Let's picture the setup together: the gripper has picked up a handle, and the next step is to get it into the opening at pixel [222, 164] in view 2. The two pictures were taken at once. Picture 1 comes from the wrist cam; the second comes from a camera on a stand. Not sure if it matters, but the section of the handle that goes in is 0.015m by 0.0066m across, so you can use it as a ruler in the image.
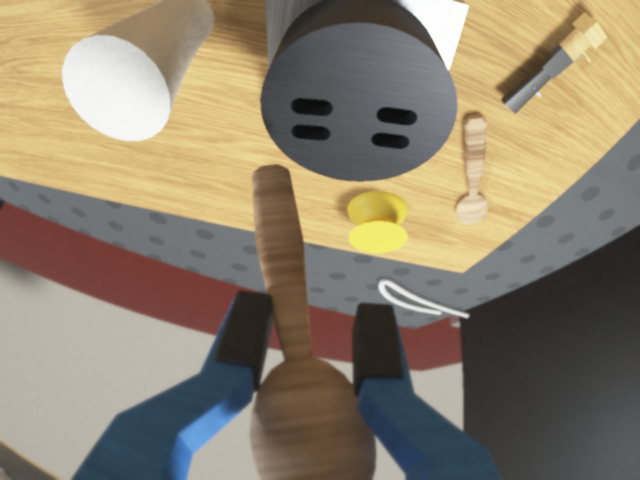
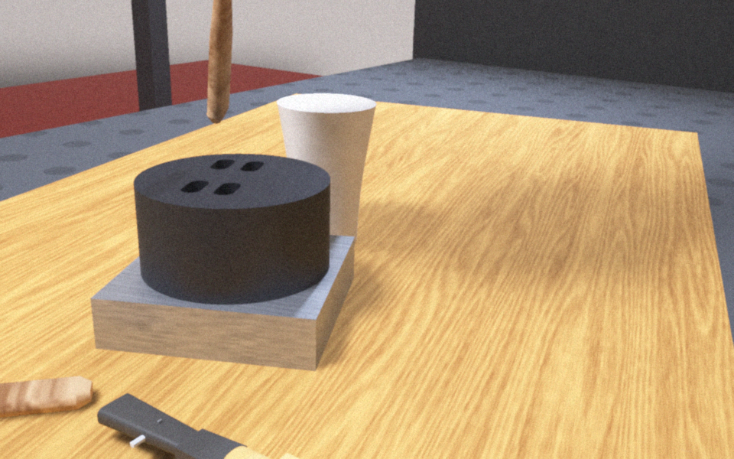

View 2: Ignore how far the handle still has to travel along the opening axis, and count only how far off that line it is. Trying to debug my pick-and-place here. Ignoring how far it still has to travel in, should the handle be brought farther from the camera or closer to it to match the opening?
Closer
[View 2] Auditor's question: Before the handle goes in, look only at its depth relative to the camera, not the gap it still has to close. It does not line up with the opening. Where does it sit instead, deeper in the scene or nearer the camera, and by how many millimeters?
Deeper in the scene, 15.7 mm
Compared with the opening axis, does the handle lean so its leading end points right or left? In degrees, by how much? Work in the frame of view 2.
Left, 4 degrees
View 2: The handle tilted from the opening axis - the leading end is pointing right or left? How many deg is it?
Left, 4 degrees
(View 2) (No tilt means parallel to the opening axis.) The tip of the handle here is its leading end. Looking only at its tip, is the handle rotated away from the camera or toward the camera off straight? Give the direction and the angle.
Away from the camera, 17°
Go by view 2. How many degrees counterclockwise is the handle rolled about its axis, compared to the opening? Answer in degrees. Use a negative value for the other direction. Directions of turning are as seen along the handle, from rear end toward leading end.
0
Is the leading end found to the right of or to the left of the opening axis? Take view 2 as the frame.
Left
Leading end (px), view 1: [270, 168]
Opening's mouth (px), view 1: [310, 132]
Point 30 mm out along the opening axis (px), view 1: [302, 187]
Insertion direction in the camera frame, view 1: [0.09, -0.84, 0.54]
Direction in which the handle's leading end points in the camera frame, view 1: [-0.18, -0.73, 0.66]
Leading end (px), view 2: [217, 118]
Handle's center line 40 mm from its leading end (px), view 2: [221, 31]
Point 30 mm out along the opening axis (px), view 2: [220, 93]
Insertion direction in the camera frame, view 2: [-0.03, 0.94, 0.34]
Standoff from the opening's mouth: 16.1 mm
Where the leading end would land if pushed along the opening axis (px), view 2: [219, 154]
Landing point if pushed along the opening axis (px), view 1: [276, 141]
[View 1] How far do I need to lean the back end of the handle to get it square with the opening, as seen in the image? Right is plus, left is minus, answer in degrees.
-13°
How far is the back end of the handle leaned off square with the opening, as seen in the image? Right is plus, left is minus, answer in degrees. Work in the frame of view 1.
13°
